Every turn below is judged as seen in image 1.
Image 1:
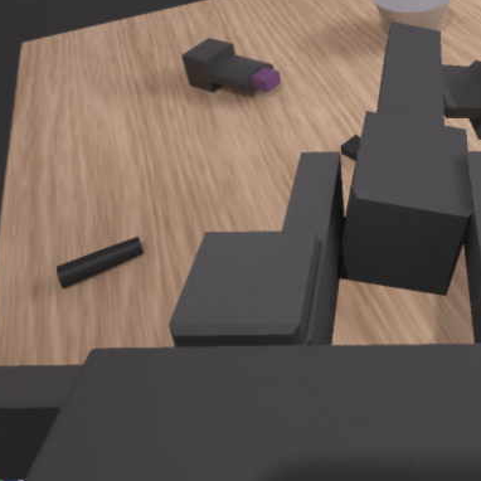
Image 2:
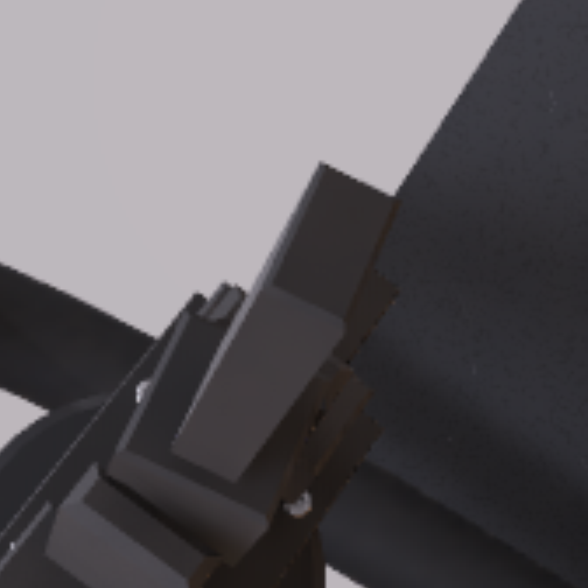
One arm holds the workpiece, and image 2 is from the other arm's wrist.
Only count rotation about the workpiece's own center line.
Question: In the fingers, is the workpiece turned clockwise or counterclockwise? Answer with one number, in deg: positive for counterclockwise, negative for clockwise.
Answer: -12
